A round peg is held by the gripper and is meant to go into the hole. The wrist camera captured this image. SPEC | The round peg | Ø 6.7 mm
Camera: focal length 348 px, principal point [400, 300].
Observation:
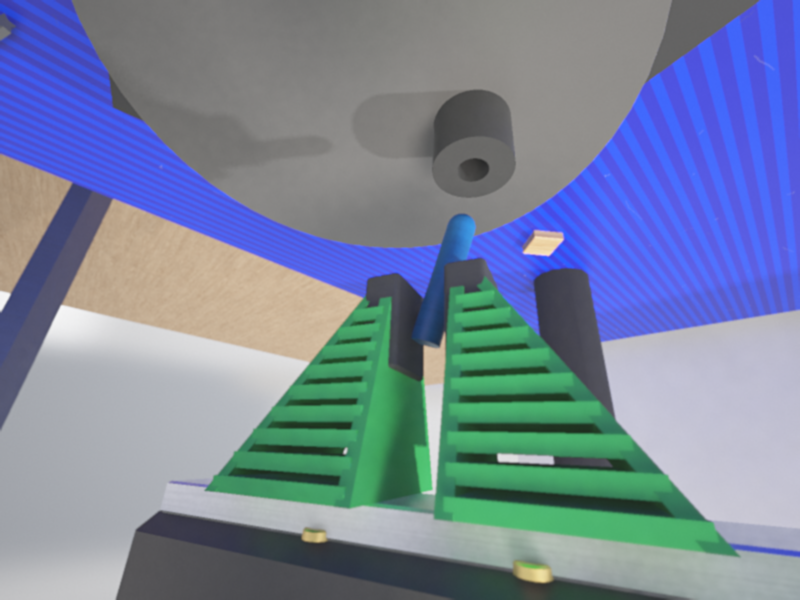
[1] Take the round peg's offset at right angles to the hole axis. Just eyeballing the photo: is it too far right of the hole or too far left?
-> It's too far left.
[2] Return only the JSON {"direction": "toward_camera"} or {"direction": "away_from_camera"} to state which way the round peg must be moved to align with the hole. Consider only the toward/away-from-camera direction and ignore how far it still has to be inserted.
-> {"direction": "toward_camera"}
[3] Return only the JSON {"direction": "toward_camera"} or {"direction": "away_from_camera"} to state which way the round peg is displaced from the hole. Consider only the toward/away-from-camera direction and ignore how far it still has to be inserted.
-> {"direction": "away_from_camera"}
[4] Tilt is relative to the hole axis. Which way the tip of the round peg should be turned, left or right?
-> It should be turned to the left.
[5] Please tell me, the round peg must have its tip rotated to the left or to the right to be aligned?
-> To the left.
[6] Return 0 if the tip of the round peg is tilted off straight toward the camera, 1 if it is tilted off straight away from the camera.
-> 0
